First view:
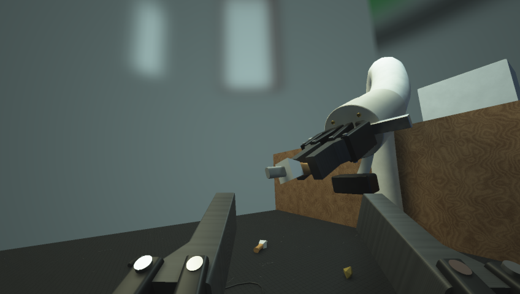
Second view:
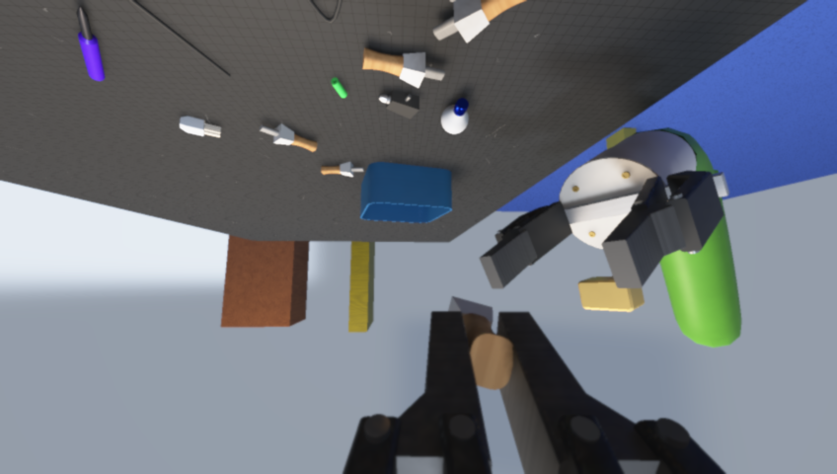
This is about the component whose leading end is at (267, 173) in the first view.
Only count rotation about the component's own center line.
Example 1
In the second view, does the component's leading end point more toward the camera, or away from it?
away

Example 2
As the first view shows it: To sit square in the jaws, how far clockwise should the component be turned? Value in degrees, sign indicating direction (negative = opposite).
+15

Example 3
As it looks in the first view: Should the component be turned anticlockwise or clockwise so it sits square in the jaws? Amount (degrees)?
clockwise, 15 degrees
